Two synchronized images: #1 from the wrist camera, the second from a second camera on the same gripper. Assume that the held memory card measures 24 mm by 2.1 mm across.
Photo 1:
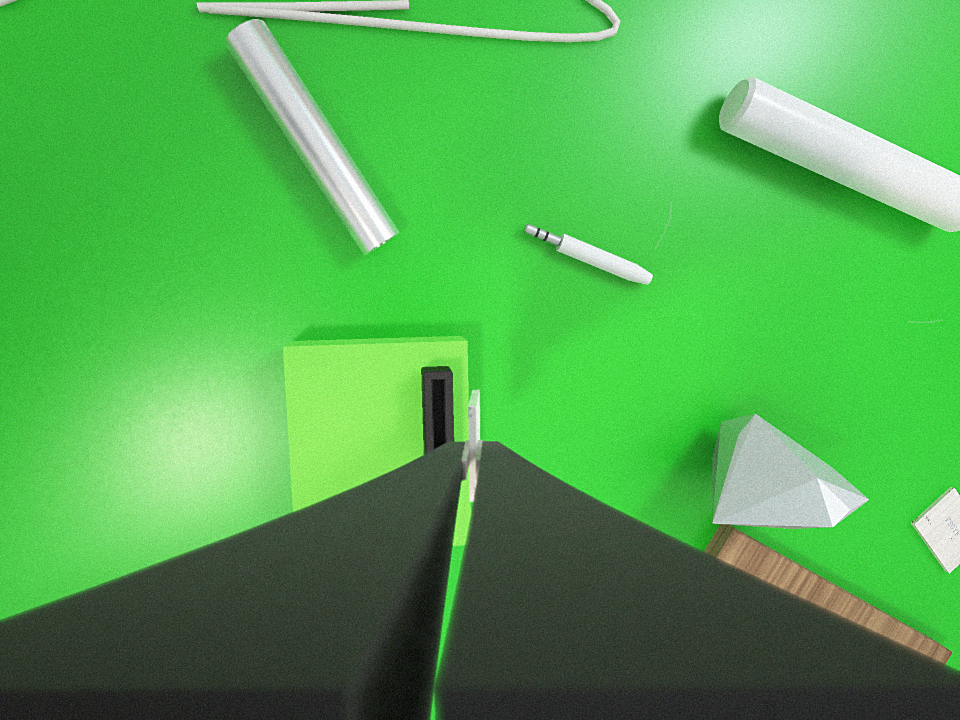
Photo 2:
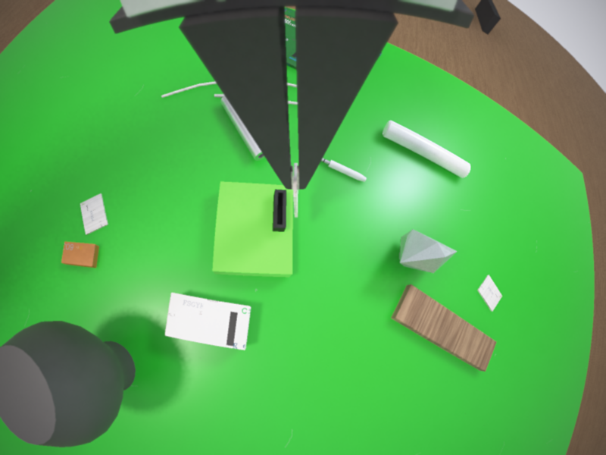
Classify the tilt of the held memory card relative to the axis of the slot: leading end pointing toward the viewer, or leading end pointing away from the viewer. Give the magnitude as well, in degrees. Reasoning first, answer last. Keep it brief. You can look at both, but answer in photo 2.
Leading end at (296, 201)
30 mm back along its center line: (295, 180)
If it were straight, that would be at (303, 183)
The difference has a component of 0.4 px away from the viewer
At about 1.43 px/mm, that's 0.4 / 1.43 = 0.3 mm
Its tail end leans asin(0.3 / 30) = 1° that way, so its leading end points toward the viewer
Answer: 1° toward
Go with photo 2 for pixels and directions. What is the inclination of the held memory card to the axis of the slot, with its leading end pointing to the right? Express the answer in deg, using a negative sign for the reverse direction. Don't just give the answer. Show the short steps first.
Leading end at (296, 201)
30 mm back along its center line: (295, 180)
If it were straight, that would be at (303, 183)
The difference has a component of 9.0 px to the left
At about 1.62 px/mm, that's 9.0 / 1.62 = 5.6 mm
Its tail end leans asin(5.6 / 30) = 11° that way, so its leading end points to the right
Answer: 11
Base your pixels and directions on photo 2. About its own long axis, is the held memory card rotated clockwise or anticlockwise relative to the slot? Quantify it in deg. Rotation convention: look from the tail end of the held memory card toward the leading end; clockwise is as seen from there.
0°
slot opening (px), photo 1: (439, 419)
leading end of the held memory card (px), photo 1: (476, 429)
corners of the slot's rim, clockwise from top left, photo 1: (432, 380), (444, 379), (445, 457), (434, 458)
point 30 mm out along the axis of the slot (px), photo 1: (448, 444)
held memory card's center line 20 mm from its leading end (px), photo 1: (474, 443)
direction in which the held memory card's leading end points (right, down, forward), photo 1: [0.01, -0.07, 1.00]
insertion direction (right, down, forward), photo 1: [-0.16, -0.13, 0.98]
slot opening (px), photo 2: (280, 208)
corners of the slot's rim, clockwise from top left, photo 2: (278, 192), (283, 192), (282, 224), (277, 224)
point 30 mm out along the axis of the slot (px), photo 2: (285, 192)
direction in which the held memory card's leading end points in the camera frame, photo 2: [0.00, 0.35, 0.94]
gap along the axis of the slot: 14.6 mm
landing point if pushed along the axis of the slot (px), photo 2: (293, 208)
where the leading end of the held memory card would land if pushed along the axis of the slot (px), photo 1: (469, 418)
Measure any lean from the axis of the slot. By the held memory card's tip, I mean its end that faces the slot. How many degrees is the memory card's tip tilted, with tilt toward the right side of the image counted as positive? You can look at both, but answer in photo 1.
10°
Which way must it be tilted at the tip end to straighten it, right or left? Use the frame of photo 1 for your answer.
left
